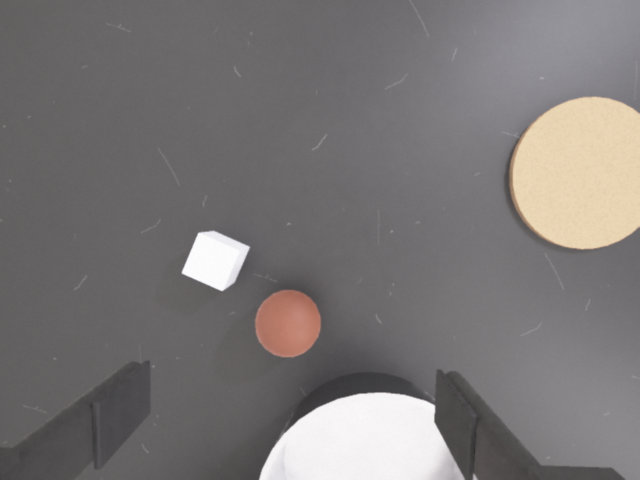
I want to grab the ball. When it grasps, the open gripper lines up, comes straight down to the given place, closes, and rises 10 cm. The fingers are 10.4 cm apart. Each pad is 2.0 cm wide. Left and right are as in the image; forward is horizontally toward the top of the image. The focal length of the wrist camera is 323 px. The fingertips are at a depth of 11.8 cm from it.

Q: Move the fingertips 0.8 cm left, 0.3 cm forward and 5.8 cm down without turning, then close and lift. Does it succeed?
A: No

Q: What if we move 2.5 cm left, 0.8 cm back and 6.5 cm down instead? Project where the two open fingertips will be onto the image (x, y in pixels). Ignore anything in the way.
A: [169, 340] and [351, 346]

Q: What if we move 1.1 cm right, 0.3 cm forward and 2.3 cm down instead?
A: [203, 352] and [442, 359]

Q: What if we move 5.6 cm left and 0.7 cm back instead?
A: [2, 402] and [281, 411]

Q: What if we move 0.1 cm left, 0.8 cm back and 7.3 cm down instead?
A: [215, 336] and [390, 341]

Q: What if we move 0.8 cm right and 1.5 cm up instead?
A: [152, 410] and [476, 421]

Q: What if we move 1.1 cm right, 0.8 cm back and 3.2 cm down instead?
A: [211, 367] and [434, 373]

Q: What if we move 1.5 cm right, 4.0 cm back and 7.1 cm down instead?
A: [243, 389] and [418, 394]
